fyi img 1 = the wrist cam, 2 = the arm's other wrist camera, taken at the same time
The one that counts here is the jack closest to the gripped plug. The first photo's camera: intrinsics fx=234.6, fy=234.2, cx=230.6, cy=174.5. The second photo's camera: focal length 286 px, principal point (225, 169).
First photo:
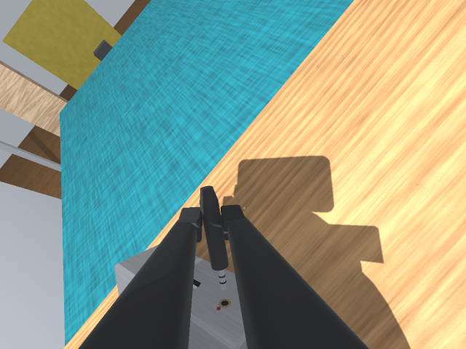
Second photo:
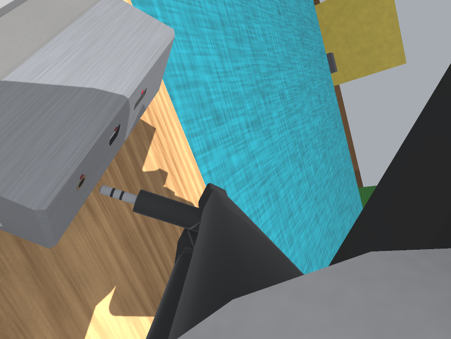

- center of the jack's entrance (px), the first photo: (224, 303)
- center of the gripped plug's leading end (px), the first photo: (224, 288)
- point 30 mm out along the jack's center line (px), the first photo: (222, 250)
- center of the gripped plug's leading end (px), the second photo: (100, 188)
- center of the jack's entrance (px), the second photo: (81, 182)
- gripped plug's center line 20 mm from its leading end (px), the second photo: (152, 205)
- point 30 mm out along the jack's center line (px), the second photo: (157, 216)
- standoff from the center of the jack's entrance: 7 mm
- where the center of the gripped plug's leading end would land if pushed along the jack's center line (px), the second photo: (83, 181)
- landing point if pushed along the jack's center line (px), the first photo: (224, 299)
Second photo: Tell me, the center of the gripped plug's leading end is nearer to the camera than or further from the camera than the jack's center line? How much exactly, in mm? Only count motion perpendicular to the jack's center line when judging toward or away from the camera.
2 mm further
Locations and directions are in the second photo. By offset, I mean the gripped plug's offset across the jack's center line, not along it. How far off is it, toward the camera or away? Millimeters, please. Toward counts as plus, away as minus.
-2 mm
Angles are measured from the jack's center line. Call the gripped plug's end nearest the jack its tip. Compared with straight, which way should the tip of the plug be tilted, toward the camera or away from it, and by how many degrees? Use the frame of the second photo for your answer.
Toward the camera, 2.8°
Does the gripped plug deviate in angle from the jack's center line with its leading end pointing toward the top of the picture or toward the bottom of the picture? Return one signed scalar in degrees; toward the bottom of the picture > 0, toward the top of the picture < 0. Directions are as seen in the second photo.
6.3
